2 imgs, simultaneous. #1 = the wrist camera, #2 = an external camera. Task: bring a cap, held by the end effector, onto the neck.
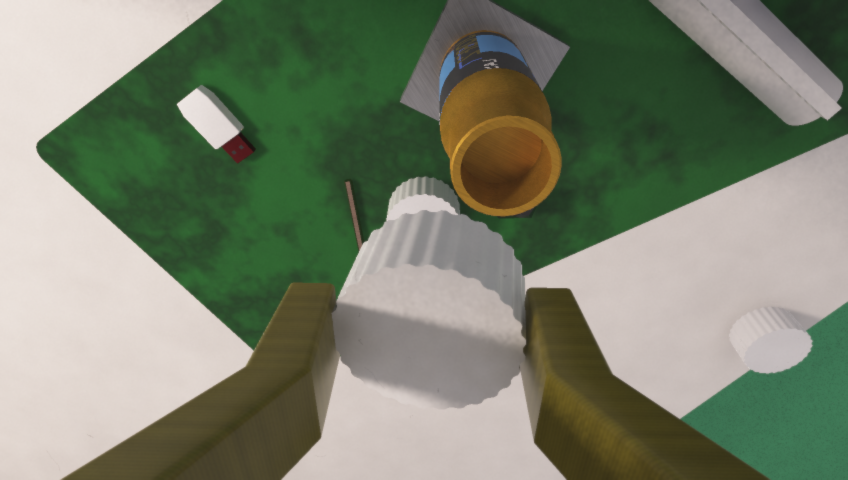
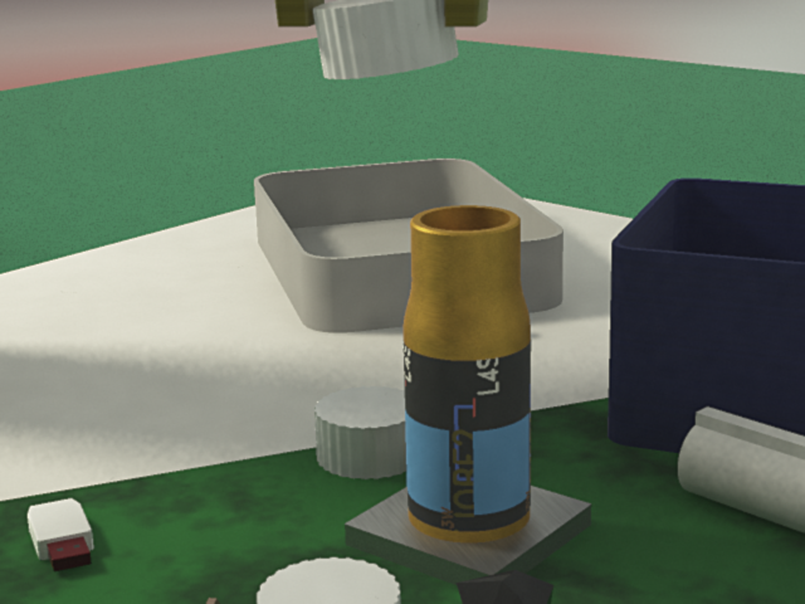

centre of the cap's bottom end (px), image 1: (438, 283)
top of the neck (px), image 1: (505, 170)
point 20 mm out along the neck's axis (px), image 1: (513, 202)
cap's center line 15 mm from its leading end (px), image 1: (429, 327)
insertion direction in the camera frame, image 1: [0.01, -0.56, 0.83]
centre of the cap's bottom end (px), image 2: (391, 65)
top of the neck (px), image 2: (465, 218)
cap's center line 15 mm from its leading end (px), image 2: (383, 14)
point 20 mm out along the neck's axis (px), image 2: (464, 154)
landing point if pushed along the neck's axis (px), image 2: (395, 222)
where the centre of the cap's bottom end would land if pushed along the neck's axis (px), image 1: (438, 188)

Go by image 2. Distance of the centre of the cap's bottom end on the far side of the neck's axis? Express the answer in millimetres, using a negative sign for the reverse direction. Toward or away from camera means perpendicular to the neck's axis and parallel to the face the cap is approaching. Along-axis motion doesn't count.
-2.6

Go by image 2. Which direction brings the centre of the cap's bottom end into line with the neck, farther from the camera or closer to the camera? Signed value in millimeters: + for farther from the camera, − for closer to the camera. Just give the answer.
+2.6

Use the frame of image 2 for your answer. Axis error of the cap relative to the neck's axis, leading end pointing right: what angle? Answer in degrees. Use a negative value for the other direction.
+7

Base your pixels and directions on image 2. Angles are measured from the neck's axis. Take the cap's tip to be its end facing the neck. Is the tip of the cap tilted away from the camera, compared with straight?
No

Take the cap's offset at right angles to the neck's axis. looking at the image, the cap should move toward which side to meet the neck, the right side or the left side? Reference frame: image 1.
the right side
